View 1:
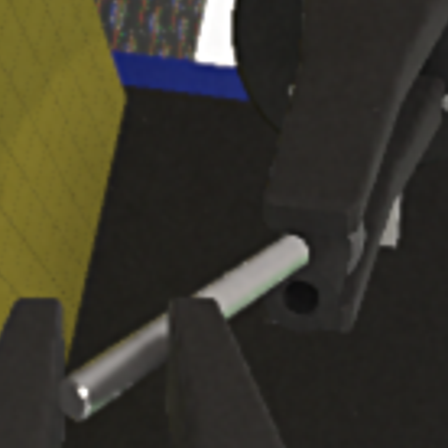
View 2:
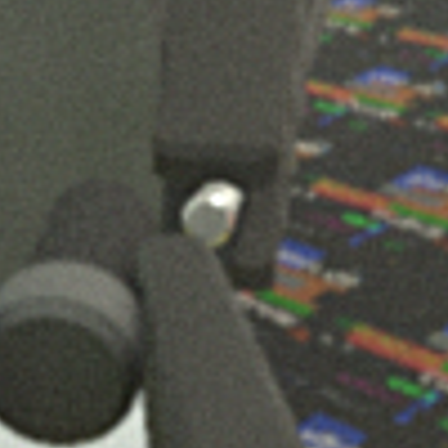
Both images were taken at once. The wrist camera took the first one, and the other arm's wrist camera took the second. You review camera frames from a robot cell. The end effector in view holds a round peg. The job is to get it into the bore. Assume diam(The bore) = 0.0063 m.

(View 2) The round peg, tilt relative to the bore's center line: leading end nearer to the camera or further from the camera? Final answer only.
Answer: nearer

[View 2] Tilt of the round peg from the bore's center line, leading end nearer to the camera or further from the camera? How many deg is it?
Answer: nearer, 19.1 degrees
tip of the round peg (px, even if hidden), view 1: [294, 250]
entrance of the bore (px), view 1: [299, 298]
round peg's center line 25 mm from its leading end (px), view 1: [211, 306]
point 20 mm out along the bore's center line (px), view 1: [279, 350]
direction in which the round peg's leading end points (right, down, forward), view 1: [0.62, -0.32, 0.72]
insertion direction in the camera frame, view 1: [0.32, -0.35, 0.88]
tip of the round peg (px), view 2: [207, 221]
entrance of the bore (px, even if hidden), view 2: [101, 231]
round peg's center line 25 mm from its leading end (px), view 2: [214, 208]
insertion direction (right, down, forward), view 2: [-0.17, 0.36, -0.92]
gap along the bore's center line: 6 mm
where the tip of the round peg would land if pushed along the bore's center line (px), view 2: [204, 242]
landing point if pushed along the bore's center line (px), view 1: [299, 237]
